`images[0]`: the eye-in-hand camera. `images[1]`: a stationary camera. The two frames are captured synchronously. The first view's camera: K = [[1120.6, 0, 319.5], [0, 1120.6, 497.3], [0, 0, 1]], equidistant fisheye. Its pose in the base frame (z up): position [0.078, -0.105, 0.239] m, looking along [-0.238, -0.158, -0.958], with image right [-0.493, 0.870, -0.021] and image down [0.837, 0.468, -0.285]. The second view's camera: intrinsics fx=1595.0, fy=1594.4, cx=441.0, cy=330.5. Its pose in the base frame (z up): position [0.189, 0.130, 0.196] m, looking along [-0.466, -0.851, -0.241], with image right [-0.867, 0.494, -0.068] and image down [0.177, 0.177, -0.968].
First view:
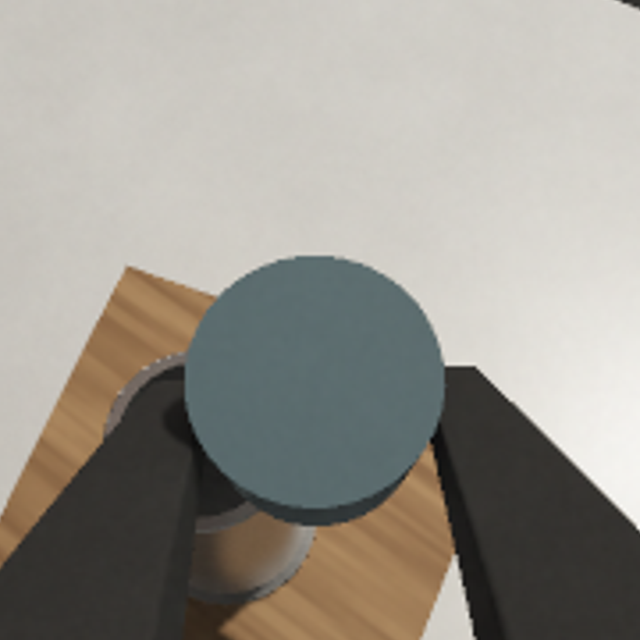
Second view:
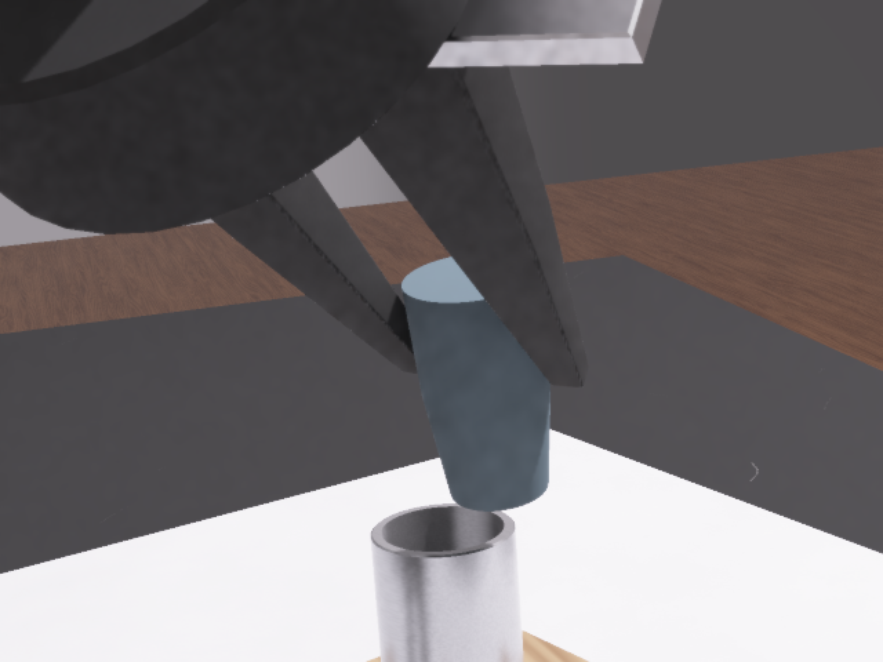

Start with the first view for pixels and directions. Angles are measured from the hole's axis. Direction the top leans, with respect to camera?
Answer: Toward the camera.
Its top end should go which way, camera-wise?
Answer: Away from the camera.
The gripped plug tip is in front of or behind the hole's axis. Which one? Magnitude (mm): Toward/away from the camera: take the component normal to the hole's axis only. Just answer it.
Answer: 12.5 mm in front
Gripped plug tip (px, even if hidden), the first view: (318, 456)
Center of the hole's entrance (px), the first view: (198, 437)
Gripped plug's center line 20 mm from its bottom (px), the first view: (316, 428)
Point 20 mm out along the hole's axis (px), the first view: (181, 390)
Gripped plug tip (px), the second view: (499, 487)
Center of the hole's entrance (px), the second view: (442, 528)
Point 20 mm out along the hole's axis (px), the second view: (436, 439)
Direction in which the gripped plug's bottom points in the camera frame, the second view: [0.13, 0.92, 0.37]
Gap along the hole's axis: 14.5 mm
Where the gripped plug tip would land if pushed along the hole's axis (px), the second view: (503, 554)
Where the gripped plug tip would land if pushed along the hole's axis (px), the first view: (320, 486)
